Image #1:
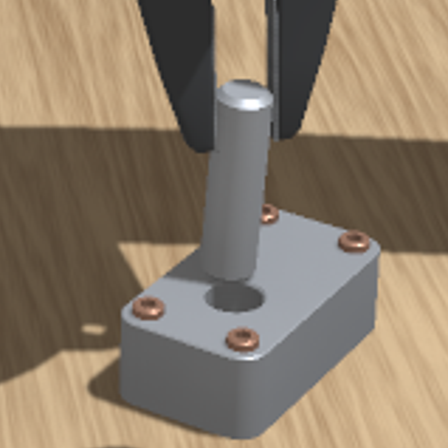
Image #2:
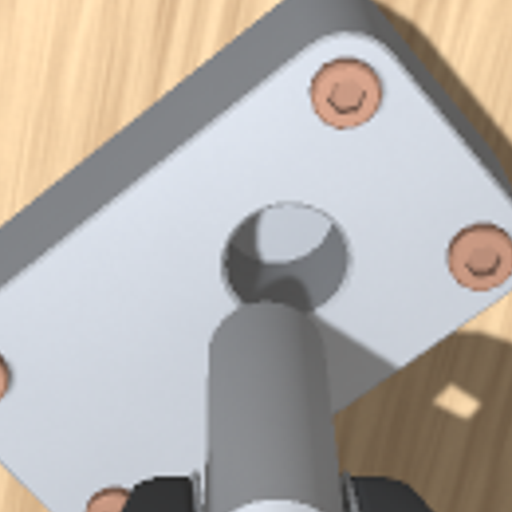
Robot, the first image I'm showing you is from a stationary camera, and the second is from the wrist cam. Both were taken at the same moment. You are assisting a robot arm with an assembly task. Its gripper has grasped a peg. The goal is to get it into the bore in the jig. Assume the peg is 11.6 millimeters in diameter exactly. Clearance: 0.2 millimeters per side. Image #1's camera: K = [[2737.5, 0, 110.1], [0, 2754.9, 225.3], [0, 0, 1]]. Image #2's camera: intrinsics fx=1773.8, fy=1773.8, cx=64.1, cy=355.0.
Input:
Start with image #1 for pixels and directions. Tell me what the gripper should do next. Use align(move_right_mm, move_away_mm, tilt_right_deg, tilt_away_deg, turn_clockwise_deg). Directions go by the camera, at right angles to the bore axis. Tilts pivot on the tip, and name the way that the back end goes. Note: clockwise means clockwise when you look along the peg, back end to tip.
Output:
align(1.6, -9.2, -3, 1, 0)
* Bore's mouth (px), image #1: (234, 296)
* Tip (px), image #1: (227, 271)
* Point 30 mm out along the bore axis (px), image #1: (239, 163)
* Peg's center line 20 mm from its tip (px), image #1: (235, 185)
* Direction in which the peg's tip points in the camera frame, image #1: [-0.06, 0.86, 0.50]
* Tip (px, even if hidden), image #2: (266, 349)
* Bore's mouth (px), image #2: (286, 264)
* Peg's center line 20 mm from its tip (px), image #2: (270, 442)
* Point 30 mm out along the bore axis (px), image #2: (313, 412)
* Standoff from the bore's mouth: 0.4 mm
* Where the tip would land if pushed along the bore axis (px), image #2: (265, 347)
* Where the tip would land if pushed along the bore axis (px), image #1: (227, 273)
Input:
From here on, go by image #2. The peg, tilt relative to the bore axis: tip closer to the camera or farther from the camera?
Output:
Farther
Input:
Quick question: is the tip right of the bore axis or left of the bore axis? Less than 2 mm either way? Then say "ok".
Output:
Left
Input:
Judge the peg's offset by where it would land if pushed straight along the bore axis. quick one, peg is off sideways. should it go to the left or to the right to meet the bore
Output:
to the right
